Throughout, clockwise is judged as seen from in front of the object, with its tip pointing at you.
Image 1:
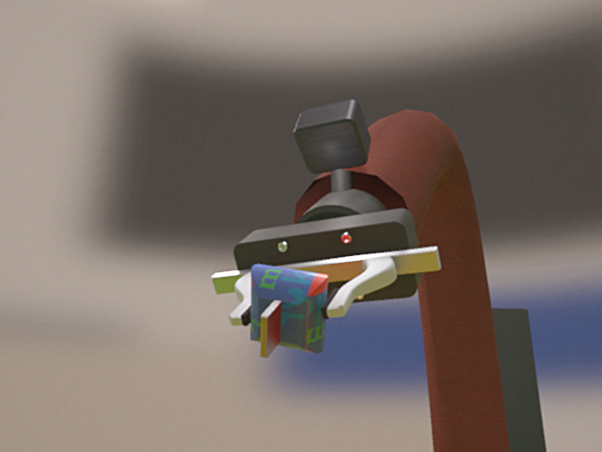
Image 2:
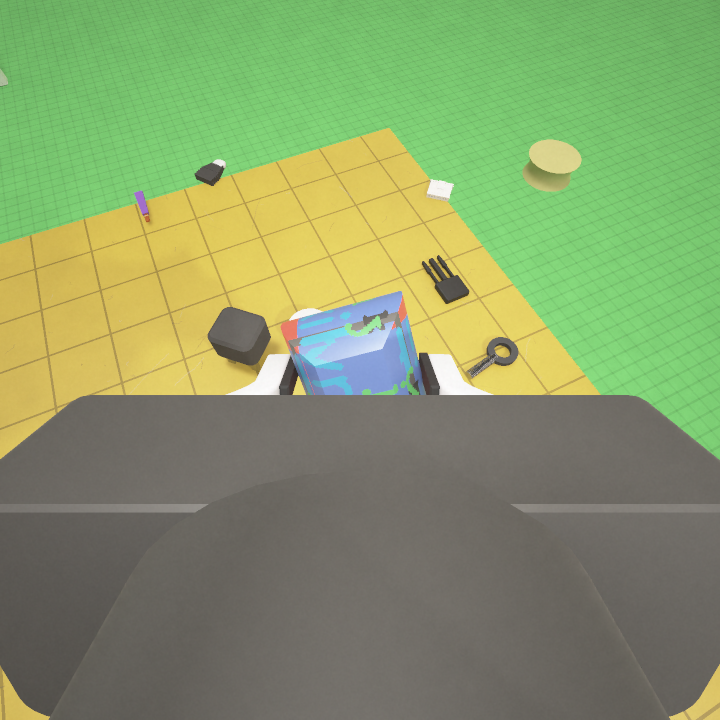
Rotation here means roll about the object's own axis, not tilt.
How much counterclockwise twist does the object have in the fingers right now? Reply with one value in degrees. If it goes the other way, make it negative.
-16
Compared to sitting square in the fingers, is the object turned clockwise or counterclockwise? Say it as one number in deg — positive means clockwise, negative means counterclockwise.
16
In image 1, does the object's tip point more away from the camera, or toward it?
toward
